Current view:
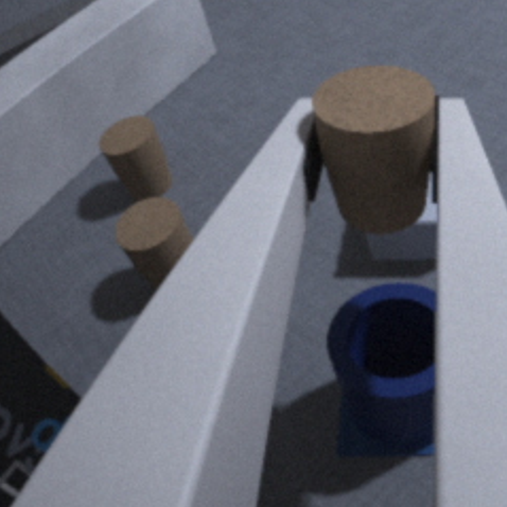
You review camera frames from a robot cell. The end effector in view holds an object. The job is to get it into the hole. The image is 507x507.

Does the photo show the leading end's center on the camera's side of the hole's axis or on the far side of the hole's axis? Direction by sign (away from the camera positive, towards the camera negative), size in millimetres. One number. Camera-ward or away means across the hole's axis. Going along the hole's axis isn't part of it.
11.8

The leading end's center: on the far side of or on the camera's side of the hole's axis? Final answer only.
far side

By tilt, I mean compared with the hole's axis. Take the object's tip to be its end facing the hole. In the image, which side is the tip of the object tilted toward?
Left

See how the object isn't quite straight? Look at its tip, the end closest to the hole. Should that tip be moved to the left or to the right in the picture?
Right

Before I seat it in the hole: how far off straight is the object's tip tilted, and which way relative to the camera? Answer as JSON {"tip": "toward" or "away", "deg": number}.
{"tip": "toward", "deg": 4}

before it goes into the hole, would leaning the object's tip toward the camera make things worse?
yes

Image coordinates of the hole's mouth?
(395, 336)

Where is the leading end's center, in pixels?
(382, 203)

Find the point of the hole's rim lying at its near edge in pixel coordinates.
(402, 378)

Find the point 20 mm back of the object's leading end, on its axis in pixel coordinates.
(374, 114)

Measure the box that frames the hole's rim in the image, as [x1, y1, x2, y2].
[346, 298, 444, 378]

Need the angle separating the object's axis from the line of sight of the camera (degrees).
48°

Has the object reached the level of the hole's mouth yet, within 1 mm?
no

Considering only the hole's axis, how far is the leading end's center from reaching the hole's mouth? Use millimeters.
27.4 mm

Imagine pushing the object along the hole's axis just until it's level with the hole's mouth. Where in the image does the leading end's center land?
(395, 290)

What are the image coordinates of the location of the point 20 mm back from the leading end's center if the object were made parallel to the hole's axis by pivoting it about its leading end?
(370, 119)
